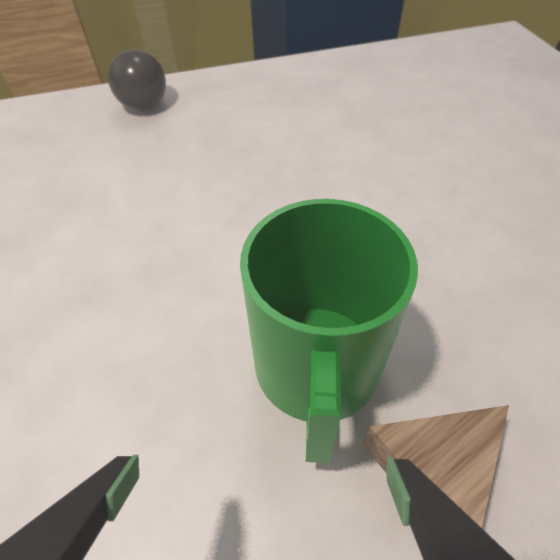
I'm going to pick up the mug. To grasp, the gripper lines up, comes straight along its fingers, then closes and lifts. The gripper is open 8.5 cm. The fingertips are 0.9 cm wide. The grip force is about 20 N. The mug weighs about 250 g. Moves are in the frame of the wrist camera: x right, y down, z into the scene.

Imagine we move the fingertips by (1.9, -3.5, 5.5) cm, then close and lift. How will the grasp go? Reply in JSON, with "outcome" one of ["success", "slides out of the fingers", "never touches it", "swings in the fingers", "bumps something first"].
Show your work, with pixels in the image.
Open fingertips: (218, 342) and (398, 343)
Their height above the table: 7.3 cm
Way in: clear.
The fingers overlap it by 2.8 cm from their tips.
Width at the pads: 4.6 cm
Once gripped, the pads press on it head-on.
Weight: about 250 g
Center of mass: (321, 334)
The pads can hold that.
Answer: {"outcome": "success"}

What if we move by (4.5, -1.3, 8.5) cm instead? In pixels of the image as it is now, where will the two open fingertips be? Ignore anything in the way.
(272, 374) and (430, 375)

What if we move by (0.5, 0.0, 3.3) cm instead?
(177, 432) and (379, 434)

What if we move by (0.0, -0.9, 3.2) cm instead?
(164, 412) and (367, 413)
